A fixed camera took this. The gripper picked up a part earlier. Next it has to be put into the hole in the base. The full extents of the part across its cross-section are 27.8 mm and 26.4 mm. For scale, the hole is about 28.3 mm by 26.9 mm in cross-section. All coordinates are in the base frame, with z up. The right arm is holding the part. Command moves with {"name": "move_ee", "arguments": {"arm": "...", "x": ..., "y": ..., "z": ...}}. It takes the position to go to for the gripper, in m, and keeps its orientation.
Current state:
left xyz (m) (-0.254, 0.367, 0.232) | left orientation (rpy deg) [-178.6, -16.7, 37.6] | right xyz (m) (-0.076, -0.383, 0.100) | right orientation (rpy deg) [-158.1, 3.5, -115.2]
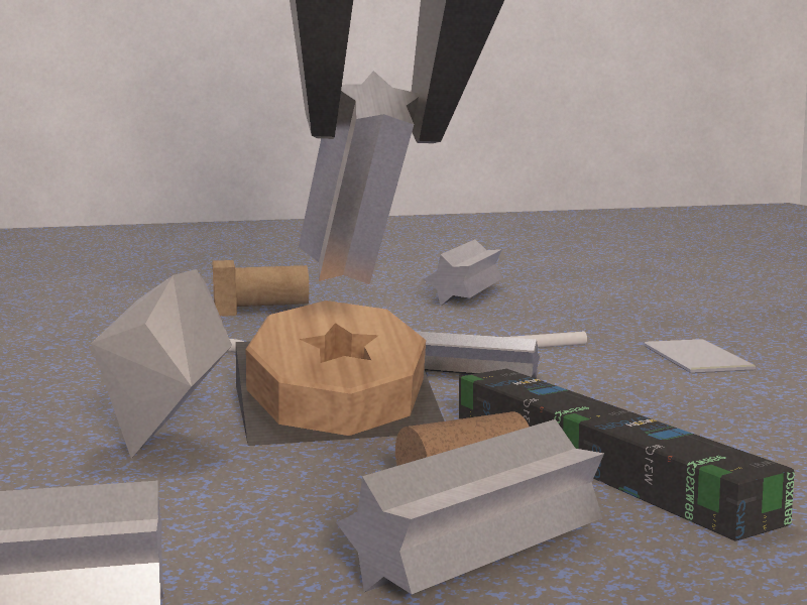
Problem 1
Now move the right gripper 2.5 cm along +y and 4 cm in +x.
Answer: {"name": "move_ee", "arguments": {"arm": "right", "x": -0.036, "y": -0.358, "z": 0.100}}
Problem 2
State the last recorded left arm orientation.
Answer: [-178.6, -16.7, 37.6]
